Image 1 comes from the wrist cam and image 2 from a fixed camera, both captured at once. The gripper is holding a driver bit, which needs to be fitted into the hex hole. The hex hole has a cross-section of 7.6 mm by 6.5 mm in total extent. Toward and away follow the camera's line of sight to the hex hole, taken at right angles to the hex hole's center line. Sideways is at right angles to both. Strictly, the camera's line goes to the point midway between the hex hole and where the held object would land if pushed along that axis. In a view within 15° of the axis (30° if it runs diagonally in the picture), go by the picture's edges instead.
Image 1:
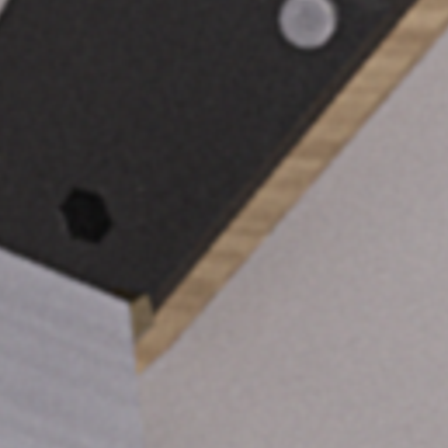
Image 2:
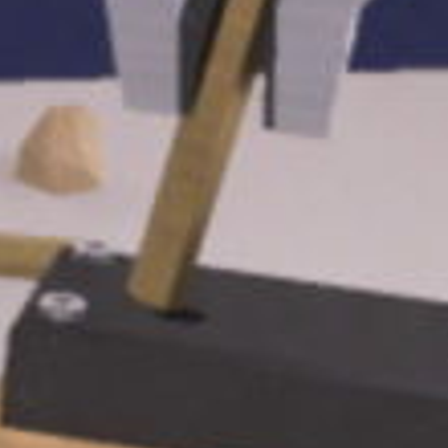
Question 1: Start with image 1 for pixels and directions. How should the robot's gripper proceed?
Tilt the driver bit's back end 3 degrees toward the bottom of the picture and 9 degrees to the far side, pivoting on its tip. Turn it 3 degrees counterclockwise, as seen from its back end. Shift the driver bit 12.5 mm toward the top of the picture and 1.2 mm to the far side. Then guide it straight in.
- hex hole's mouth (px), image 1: (84, 217)
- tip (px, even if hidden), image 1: (129, 314)
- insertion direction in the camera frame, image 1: [0.59, -0.38, 0.71]
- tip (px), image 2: (153, 300)
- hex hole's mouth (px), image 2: (179, 313)
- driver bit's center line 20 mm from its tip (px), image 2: (203, 142)
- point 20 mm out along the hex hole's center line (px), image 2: (199, 156)
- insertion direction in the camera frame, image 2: [-0.09, 0.92, 0.38]
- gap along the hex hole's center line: 5.1 mm
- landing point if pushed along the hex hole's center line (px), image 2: (148, 341)
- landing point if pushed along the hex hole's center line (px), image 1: (150, 298)
